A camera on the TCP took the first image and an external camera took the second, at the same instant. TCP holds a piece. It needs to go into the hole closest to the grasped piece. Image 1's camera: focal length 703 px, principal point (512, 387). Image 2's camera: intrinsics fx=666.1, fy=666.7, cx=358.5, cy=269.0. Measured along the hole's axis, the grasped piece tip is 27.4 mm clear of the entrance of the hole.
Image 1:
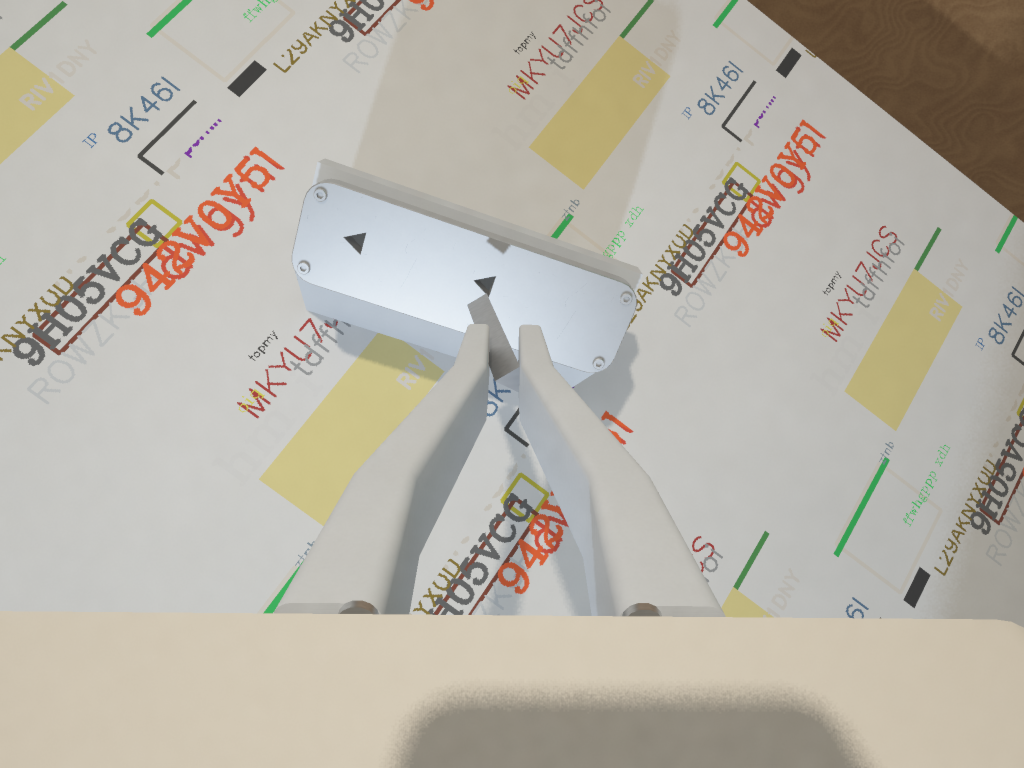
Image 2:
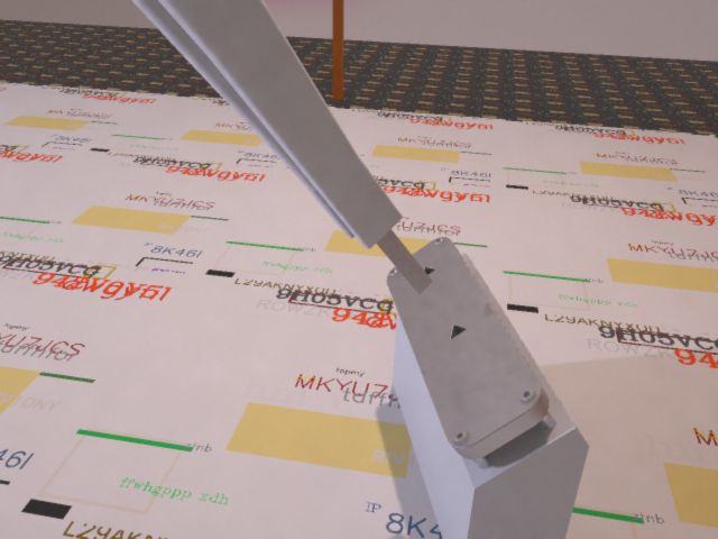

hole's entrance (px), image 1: (486, 284)
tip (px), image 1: (480, 304)
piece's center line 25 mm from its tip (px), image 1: (491, 331)
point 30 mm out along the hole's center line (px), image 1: (483, 309)
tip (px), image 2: (423, 285)
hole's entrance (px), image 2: (456, 330)
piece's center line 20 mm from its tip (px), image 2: (399, 256)
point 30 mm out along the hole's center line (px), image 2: (419, 284)
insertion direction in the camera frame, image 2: [0.56, 0.66, 0.49]
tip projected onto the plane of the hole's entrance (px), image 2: (456, 328)
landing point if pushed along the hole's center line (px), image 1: (482, 282)
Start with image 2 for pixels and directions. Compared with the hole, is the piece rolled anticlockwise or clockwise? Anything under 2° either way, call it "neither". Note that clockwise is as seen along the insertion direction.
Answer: anticlockwise
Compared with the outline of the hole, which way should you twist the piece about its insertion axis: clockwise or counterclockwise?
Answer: Twist it clockwise.
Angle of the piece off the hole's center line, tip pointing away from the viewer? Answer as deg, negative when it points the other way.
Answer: 10
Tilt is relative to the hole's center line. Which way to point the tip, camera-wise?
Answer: Toward the camera.
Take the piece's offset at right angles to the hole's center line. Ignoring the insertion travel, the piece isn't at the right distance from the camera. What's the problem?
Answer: It's too far from the camera.
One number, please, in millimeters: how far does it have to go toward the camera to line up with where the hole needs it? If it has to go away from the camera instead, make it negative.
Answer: +1 mm
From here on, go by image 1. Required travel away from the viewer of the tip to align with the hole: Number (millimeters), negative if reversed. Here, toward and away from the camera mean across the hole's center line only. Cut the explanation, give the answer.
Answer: 1
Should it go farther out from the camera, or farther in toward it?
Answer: Farther out from the camera, 1 mm.
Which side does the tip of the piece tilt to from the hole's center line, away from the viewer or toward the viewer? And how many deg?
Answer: toward, 1°
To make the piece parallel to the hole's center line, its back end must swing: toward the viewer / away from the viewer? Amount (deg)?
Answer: toward, 1°
